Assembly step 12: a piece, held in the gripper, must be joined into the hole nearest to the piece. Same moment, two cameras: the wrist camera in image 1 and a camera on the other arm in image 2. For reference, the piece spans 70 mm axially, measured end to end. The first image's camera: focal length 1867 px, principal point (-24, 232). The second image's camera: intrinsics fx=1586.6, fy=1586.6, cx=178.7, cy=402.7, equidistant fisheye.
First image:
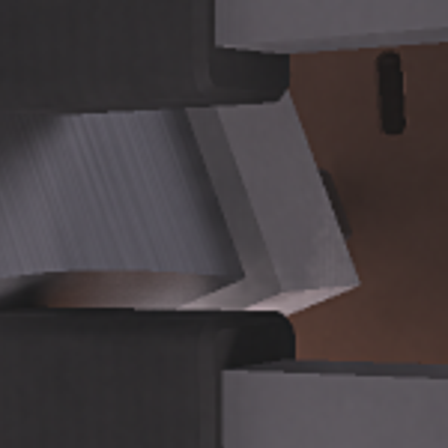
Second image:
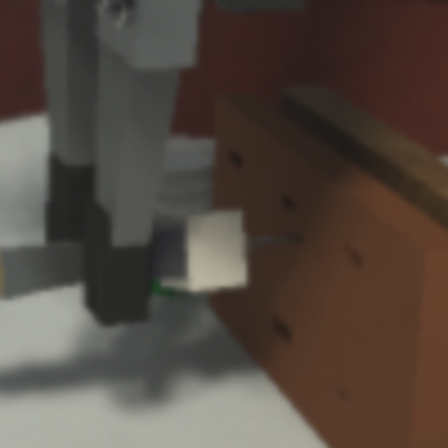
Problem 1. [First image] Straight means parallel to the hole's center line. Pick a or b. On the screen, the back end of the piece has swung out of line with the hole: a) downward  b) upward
a

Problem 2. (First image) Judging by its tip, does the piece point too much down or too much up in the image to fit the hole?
up

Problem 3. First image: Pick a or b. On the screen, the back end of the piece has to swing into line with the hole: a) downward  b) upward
b

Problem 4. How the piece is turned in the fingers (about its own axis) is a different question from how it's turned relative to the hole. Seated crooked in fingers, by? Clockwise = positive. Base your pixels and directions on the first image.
-21°

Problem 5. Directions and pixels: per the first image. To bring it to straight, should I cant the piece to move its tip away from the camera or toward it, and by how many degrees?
Tip toward the camera, 2°

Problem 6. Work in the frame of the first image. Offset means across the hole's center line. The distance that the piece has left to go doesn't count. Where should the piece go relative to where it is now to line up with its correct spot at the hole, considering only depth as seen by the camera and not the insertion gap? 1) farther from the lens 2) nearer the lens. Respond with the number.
2

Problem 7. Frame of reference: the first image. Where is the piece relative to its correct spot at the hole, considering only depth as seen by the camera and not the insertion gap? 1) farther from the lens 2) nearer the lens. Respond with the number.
1

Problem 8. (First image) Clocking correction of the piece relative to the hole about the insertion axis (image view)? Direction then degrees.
CW 15 deg

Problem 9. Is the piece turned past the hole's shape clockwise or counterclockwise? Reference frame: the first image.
counterclockwise

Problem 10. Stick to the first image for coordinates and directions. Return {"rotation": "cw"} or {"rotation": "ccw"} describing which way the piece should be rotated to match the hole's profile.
{"rotation": "cw"}

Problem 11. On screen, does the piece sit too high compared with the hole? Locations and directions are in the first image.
No
